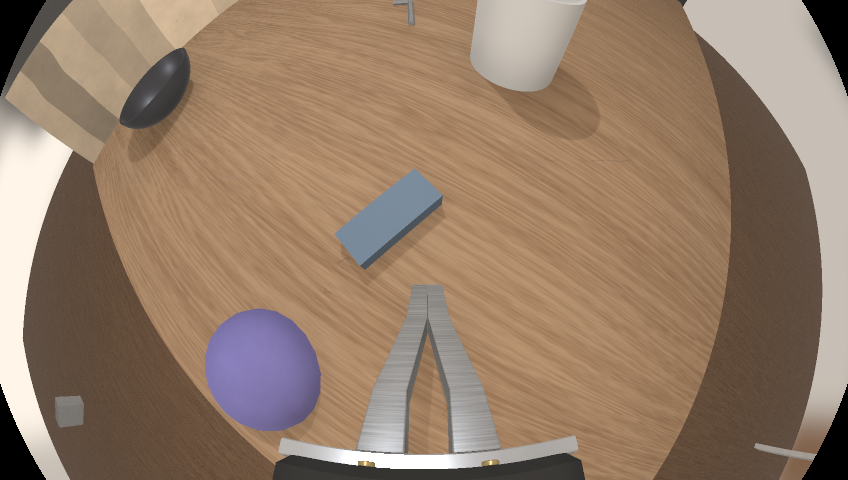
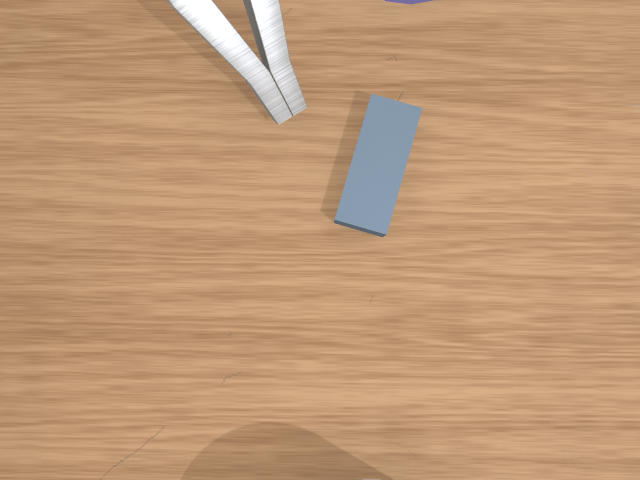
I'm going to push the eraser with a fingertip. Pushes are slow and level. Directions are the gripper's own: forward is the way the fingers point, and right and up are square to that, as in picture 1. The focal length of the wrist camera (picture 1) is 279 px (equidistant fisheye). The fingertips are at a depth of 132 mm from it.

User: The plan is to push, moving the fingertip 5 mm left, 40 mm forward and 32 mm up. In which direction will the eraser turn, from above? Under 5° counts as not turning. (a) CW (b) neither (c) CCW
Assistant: c
